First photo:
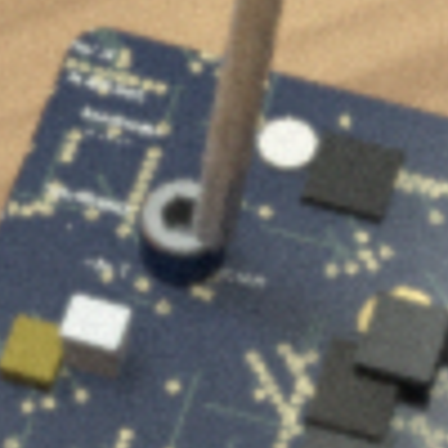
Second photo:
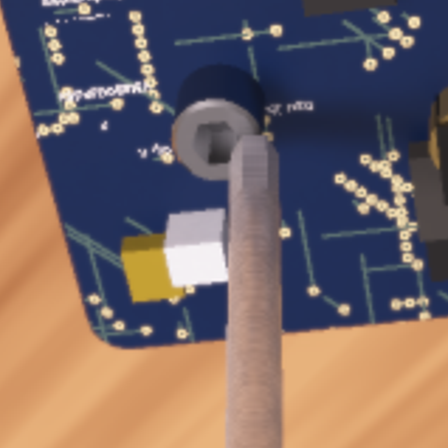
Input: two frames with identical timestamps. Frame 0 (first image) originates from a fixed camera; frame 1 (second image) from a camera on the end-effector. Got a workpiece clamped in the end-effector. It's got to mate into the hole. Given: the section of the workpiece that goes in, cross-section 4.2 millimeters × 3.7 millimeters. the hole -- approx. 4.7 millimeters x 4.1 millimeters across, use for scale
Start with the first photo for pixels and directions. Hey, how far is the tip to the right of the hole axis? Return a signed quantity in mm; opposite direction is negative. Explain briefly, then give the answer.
Tip at (213, 232), hole at (183, 214)
Gap along the axis ≈ 0.4 mm
Pushed straight in, it lands at (213, 234)
Its miss has a component of 29.9 px right
Scale that way ≈ 10.99 px/mm
Offset = 29.9 / 10.99 = 2.7 mm
Answer: 2.7

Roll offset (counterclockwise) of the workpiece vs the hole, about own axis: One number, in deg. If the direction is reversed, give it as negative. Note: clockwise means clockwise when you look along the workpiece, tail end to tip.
-10

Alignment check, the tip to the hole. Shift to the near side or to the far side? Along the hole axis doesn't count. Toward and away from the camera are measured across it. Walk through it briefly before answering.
The first photo: tip at (213, 232), hole at (183, 214)
The second photo: tip at (254, 153), hole at (216, 143)
Let g be the gap along the axis, d the offset away from the first photo's camera, and s the offset to the right in the first photo
s ≈ 2.7 mm
In the first photo it looks -1.5 mm out along the axis: 0.54 g + 0.84 d - 0.01 s = -1.5
In the second photo it looks 0.4 mm out along the axis: 0.54 g - 0.7 d - 0.46 s = 0.4
Solving: g = 0.4 mm, d = -2.0 mm
Answer: far side

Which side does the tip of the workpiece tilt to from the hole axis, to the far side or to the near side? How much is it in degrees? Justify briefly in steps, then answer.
Tip at (213, 232)
20 mm back along its center line: (240, 94)
If it were straight, that would be at (215, 107)
The difference has a component of 14.1 px to the far side
At about 9.5 px/mm, that's 14.1 / 9.5 = 1.5 mm
Its tail end leans asin(1.5 / 20) = 4° that way, so its tip points to the near side
Answer: near side, 4°
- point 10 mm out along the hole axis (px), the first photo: (184, 153)
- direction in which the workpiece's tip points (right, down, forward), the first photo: [-0.12, 0.71, 0.69]
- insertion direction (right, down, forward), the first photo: [-0.01, 0.66, 0.75]
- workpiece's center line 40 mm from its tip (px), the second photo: (254, 405)
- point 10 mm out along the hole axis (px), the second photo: (207, 210)
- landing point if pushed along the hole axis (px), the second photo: (254, 151)
